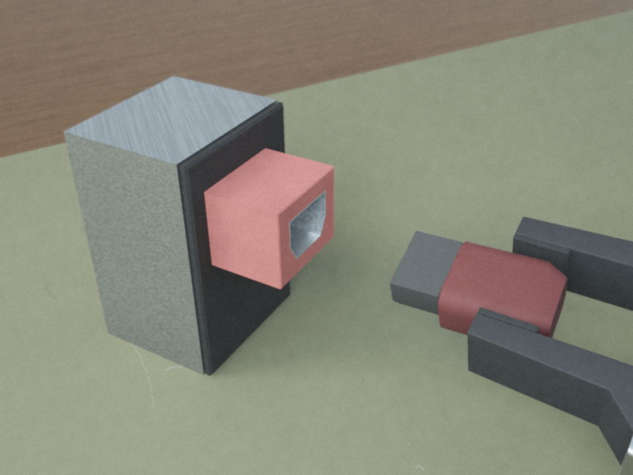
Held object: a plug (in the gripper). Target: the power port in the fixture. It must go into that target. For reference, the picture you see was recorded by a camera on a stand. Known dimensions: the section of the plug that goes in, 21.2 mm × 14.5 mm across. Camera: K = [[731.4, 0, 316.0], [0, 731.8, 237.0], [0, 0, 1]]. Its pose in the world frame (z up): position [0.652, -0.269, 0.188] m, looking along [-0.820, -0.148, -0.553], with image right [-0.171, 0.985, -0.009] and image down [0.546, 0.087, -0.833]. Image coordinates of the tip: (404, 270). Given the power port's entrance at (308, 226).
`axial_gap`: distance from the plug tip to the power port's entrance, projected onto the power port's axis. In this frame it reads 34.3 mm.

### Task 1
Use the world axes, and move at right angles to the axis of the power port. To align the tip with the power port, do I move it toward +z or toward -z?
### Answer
+z

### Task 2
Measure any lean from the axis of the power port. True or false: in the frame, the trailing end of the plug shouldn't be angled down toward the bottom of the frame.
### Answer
False

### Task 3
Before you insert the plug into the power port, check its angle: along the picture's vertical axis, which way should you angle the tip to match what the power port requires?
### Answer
Up

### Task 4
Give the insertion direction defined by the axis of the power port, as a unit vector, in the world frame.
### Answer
[-0.35, -0.94, 0.00]

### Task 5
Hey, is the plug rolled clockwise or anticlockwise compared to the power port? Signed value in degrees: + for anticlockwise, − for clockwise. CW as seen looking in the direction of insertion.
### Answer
19

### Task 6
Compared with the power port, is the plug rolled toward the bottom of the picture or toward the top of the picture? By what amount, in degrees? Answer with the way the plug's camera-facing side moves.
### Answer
Down, 19°

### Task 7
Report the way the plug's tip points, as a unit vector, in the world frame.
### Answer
[-0.32, -0.95, -0.02]

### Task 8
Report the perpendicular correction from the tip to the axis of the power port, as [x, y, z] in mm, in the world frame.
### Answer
[0.4, -0.1, 5.6]

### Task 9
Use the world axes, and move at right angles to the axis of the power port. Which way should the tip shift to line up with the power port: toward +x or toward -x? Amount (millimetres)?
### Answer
0 mm

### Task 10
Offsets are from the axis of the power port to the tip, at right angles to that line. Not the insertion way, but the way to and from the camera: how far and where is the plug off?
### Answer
4 mm too far from the camera

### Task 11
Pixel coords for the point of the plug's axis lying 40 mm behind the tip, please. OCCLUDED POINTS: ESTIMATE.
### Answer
(535, 306)

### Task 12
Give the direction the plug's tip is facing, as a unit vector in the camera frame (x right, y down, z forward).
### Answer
[-0.88, -0.23, 0.41]

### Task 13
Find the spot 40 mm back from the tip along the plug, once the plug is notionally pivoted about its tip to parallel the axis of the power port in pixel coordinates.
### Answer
(533, 311)

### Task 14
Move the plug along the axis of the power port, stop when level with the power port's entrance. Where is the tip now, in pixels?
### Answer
(309, 240)

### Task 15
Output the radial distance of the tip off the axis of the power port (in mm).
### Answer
6 mm
